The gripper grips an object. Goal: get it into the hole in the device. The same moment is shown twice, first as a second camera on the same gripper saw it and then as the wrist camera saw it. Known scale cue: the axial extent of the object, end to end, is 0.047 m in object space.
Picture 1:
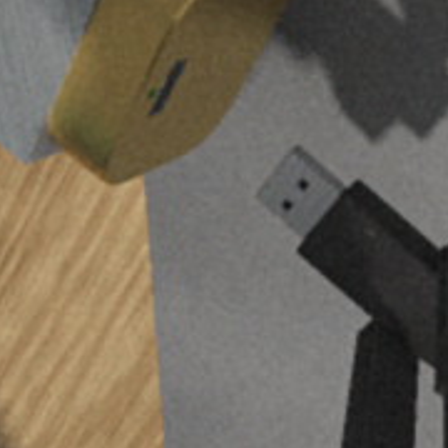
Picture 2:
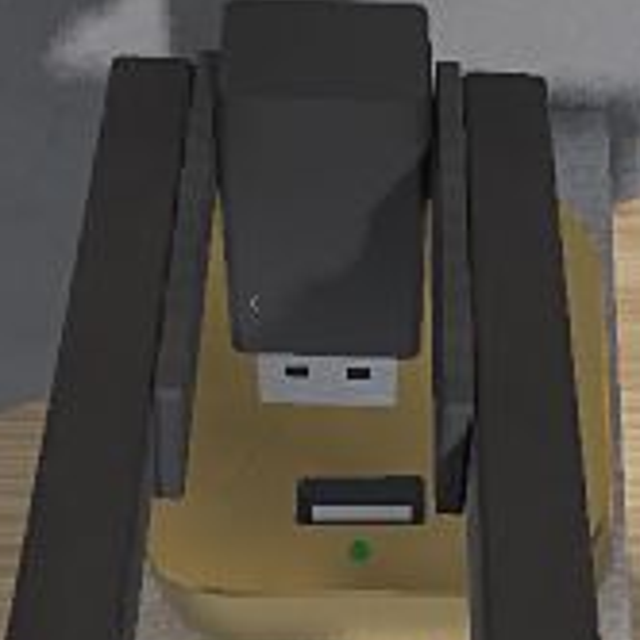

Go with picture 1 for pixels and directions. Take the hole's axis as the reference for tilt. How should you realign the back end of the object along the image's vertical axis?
Tilt it up
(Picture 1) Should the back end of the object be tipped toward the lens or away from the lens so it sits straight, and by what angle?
Toward the lens, 6°
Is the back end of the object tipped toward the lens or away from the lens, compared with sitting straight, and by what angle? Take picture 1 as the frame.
Away from the lens, 6°
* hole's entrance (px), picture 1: (167, 87)
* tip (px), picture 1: (275, 170)
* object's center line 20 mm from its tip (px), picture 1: (359, 243)
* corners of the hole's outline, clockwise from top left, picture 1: (174, 61), (188, 57), (161, 112), (146, 118)
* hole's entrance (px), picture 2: (360, 500)
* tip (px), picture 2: (328, 383)
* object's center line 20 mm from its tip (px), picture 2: (327, 257)
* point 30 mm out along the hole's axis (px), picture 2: (324, 357)
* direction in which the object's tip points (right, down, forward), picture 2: [0.05, 0.64, 0.77]
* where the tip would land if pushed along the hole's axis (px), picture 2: (358, 500)
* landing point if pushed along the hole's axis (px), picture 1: (168, 87)
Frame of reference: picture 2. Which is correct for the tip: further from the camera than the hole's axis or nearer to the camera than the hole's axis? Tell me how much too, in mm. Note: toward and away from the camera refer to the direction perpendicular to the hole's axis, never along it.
0.1 mm further
